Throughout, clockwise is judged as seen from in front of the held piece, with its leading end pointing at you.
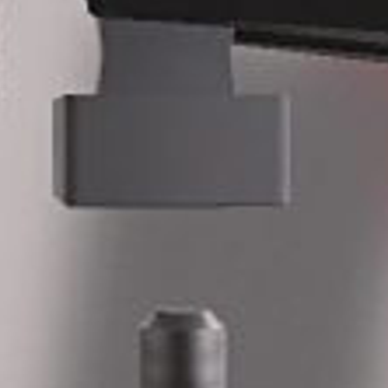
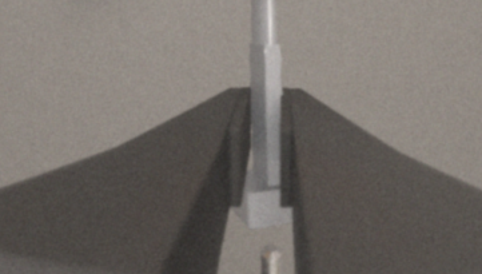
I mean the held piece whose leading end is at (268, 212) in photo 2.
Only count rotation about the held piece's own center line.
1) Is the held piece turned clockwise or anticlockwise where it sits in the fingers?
clockwise
